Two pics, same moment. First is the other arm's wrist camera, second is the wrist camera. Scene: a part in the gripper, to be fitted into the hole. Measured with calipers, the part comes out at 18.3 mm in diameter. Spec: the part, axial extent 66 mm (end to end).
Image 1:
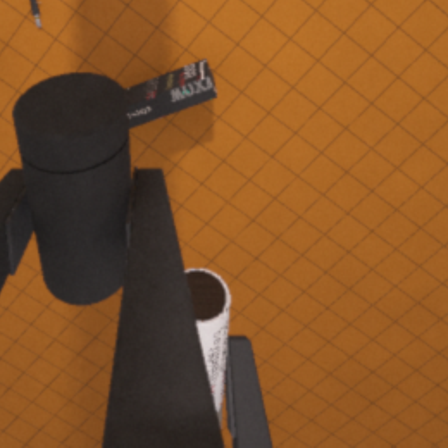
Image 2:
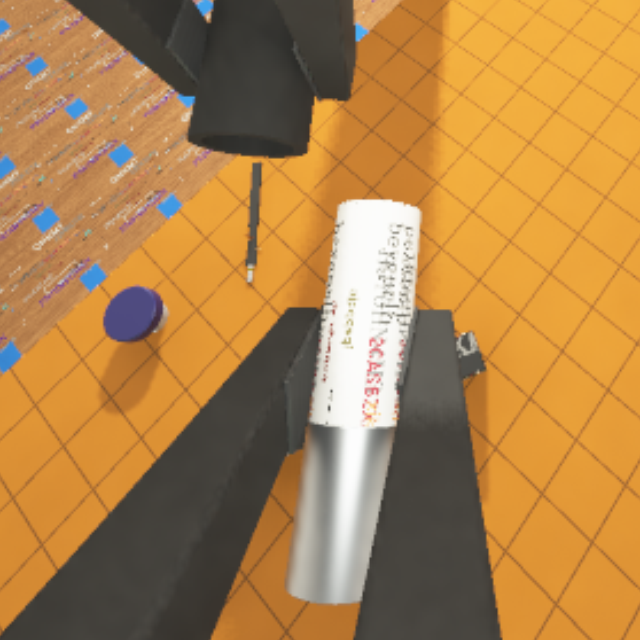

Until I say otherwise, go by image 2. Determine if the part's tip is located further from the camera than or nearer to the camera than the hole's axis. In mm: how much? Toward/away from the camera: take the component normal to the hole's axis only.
nearer, 11 mm
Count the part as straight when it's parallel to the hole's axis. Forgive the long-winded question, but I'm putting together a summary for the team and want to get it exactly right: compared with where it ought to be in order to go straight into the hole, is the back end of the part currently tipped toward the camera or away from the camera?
Toward
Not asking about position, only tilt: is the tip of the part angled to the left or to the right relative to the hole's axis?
right
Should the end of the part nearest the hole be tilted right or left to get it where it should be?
left
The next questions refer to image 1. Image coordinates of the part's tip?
(199, 293)
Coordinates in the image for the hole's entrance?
(89, 258)
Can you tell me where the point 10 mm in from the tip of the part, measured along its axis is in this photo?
(198, 318)
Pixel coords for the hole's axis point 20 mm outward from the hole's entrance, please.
(94, 301)
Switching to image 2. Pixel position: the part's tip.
(380, 208)
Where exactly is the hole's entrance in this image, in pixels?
(249, 146)
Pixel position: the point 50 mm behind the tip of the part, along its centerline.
(350, 479)
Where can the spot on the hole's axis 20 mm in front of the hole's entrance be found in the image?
(235, 233)
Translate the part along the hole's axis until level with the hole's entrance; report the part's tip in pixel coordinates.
(385, 148)
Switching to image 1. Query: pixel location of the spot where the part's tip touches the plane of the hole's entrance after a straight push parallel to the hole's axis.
(200, 263)
